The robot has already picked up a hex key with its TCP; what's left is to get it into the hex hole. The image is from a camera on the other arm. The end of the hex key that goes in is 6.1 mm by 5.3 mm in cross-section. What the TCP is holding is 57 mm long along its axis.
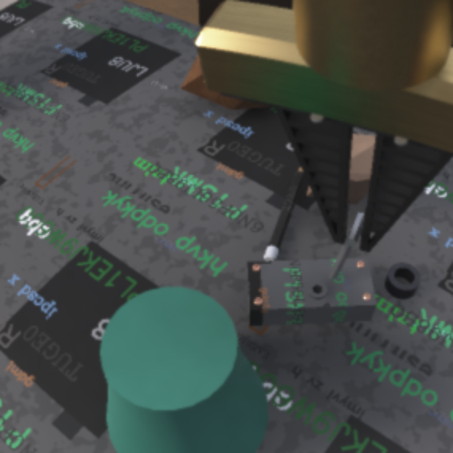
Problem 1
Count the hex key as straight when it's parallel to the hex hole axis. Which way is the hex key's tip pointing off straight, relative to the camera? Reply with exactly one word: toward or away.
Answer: toward
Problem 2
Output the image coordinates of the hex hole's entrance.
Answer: (317,289)
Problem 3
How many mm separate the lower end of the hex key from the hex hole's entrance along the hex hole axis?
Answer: 0.6 mm
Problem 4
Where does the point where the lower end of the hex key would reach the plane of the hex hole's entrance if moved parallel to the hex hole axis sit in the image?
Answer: (332,276)
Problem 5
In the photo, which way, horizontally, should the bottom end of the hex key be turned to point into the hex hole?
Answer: Right
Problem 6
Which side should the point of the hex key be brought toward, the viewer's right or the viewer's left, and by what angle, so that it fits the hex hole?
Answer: The viewer's right, 9°
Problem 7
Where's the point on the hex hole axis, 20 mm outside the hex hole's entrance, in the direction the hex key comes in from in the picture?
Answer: (321,270)
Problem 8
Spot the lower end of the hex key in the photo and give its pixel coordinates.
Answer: (332,275)
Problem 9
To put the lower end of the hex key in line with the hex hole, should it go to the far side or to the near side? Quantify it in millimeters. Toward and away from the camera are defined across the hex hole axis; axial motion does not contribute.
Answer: 11.9 mm to the near side
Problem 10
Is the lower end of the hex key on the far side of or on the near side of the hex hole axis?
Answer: Far side
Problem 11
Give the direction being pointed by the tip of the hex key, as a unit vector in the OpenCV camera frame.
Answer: [-0.24, 0.52, 0.82]
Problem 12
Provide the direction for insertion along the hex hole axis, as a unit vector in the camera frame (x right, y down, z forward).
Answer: [-0.08, 0.51, 0.85]
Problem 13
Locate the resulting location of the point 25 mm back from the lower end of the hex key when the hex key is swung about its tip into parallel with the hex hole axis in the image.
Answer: (338,251)
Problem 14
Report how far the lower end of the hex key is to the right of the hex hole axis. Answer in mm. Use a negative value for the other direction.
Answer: +7.6
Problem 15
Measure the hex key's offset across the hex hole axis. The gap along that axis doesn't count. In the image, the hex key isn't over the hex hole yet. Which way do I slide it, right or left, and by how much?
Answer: Left, 7.6 mm
